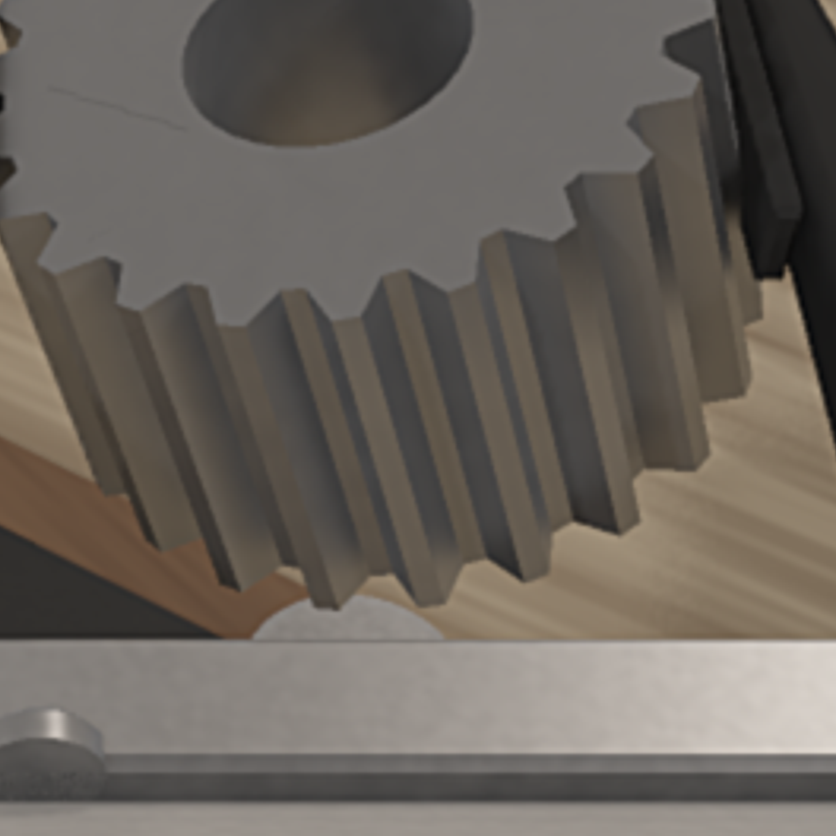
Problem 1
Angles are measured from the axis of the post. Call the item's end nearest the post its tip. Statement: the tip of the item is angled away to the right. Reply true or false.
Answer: true
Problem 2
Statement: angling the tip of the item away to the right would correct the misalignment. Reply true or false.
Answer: false
